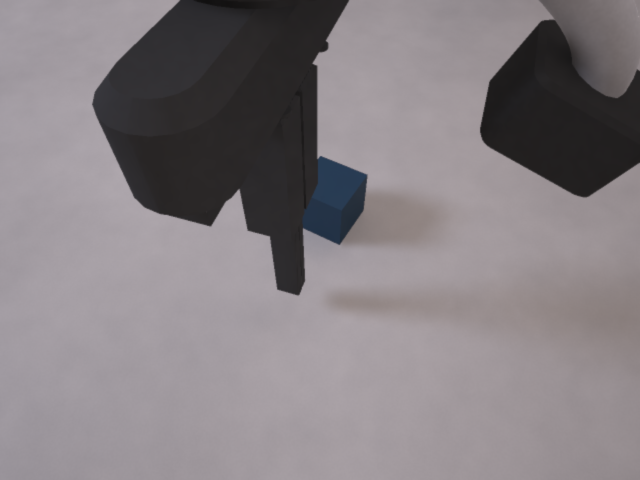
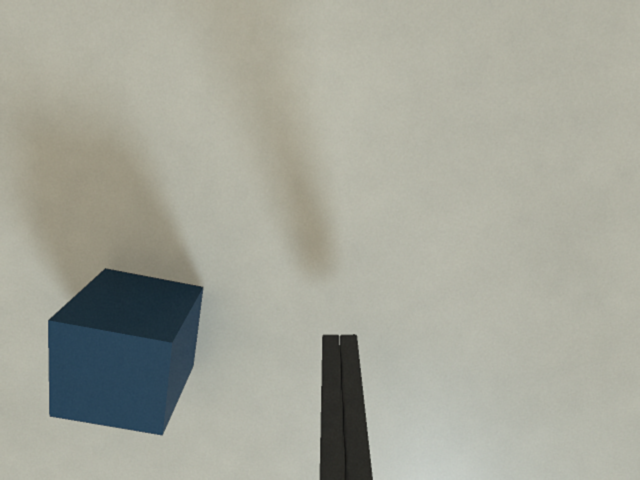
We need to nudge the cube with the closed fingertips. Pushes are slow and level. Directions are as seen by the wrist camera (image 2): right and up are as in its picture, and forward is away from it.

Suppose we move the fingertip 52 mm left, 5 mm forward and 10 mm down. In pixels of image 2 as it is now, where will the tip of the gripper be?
(165, 378)

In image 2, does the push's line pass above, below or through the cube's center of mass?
Below it

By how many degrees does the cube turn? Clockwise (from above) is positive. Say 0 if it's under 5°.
20
